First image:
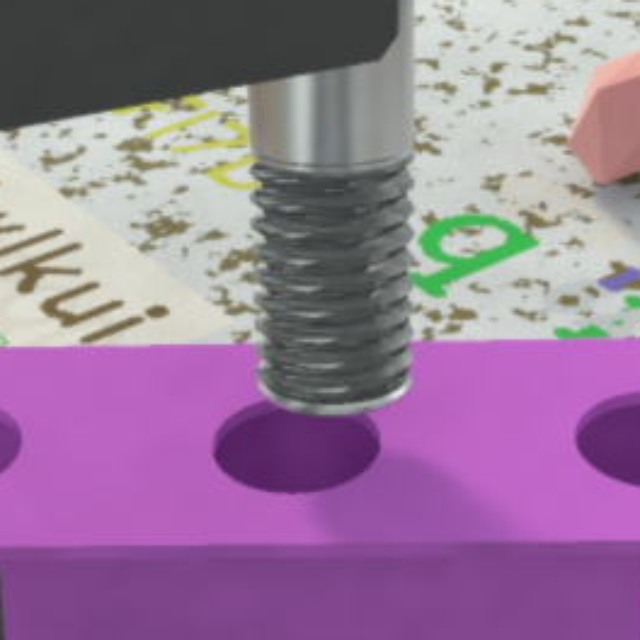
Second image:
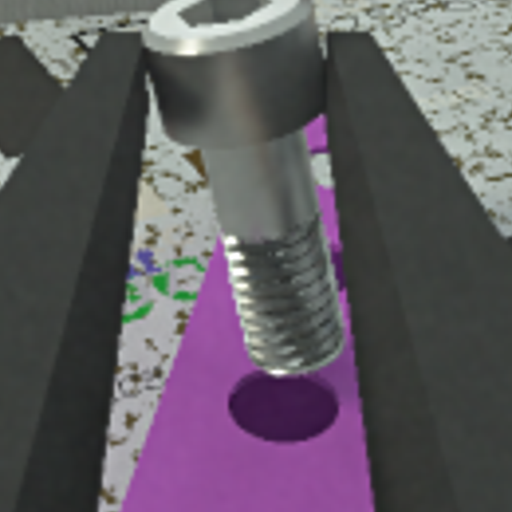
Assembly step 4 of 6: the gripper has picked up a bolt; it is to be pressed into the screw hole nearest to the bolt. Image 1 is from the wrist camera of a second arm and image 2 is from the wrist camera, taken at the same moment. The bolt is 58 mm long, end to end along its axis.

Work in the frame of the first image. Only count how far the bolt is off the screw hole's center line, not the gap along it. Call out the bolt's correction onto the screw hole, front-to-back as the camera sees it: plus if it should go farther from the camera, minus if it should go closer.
+1.8 mm

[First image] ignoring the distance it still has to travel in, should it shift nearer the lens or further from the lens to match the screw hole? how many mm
further from the lens, 1.8 mm

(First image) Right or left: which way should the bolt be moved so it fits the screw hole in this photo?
left

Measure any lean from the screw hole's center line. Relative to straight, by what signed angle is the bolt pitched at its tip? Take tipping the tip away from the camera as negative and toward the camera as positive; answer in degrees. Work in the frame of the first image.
+12°

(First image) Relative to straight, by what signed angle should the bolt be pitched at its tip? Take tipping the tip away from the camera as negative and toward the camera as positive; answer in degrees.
-12°
